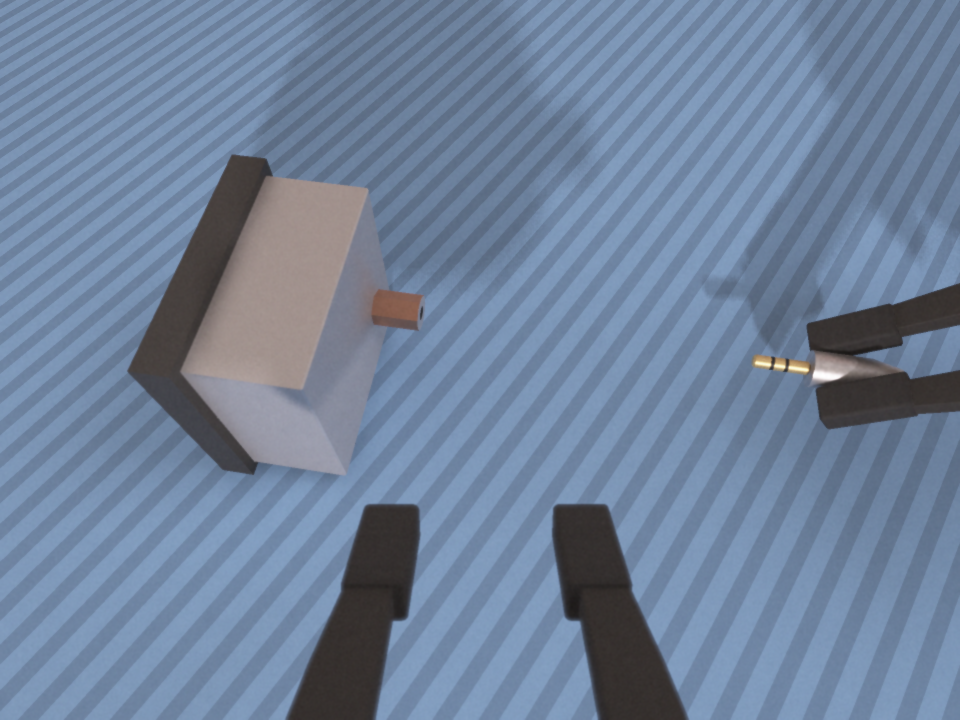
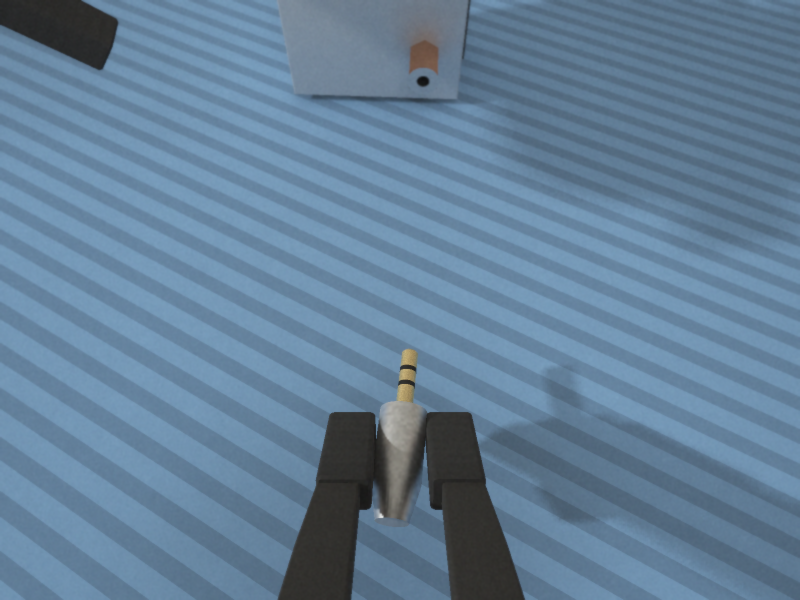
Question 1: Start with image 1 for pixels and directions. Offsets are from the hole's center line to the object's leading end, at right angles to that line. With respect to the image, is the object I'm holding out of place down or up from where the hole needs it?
down
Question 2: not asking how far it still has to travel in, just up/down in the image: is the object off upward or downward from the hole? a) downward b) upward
a
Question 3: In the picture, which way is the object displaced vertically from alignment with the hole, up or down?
Down
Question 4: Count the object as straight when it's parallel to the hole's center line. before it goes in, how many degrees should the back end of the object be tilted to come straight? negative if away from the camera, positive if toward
-6°
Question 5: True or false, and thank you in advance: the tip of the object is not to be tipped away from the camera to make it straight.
True
